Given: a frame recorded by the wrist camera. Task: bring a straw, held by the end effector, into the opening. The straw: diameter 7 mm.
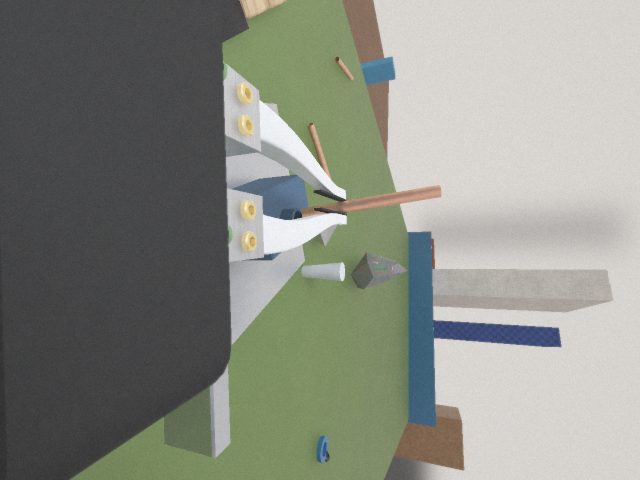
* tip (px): (302, 214)
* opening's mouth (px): (298, 219)
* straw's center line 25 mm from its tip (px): (343, 207)
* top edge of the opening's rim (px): (297, 210)
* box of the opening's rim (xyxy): [294, 210, 301, 229]
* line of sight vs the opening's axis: 66 degrees
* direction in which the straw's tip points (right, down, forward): [-0.98, 0.15, 0.16]
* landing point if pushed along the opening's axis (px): (301, 214)
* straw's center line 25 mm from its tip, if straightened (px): (342, 211)

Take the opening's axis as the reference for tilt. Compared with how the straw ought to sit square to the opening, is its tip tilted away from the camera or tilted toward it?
Toward it

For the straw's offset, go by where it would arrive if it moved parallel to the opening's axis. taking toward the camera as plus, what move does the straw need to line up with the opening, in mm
+6 mm

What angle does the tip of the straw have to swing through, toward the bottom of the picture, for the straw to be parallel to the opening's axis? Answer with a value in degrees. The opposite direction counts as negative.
-6

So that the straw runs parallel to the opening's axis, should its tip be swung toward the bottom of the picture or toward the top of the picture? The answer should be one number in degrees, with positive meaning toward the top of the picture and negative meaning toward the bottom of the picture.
+6
